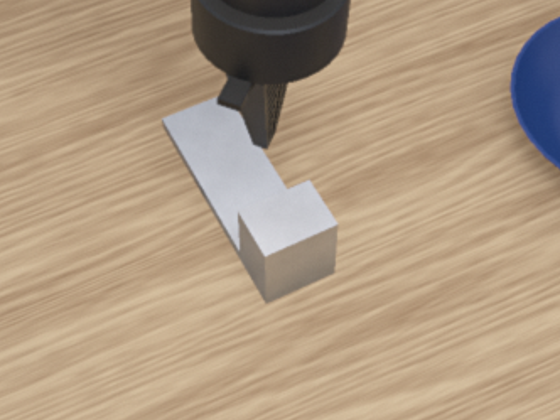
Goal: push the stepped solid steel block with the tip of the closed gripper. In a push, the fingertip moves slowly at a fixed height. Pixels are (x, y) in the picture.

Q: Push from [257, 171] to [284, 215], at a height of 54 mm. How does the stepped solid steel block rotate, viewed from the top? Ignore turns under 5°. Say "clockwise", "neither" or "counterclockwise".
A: neither
